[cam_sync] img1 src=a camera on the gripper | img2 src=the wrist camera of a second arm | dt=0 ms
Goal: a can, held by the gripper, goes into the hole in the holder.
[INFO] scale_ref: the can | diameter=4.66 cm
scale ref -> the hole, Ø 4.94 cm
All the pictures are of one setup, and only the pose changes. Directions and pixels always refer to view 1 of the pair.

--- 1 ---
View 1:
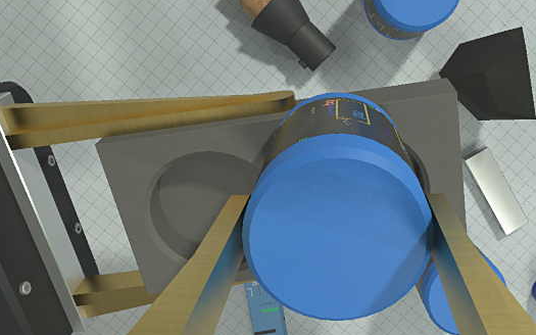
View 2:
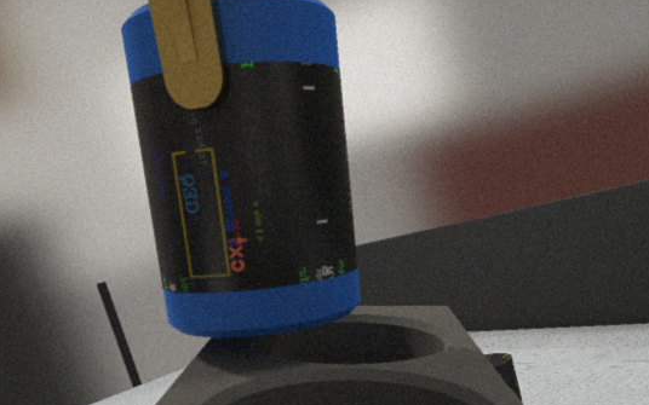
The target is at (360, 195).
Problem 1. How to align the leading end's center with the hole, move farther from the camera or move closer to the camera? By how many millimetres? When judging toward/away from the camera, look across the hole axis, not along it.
Farther, 19.4 mm

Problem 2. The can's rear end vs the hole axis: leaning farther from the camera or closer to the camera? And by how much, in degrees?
Closer, 5°
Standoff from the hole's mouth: 6.2 mm

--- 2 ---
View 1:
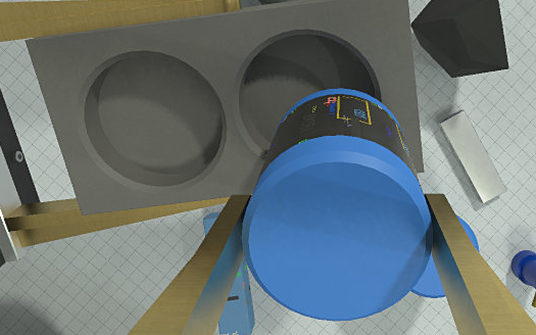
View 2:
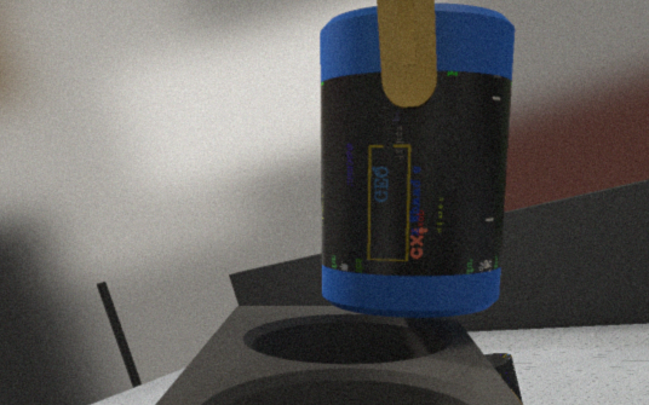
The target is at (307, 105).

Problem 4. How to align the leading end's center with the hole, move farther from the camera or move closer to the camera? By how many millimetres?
Closer, 13.5 mm

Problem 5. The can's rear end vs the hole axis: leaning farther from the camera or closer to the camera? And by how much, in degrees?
0°
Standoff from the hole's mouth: 7.2 mm
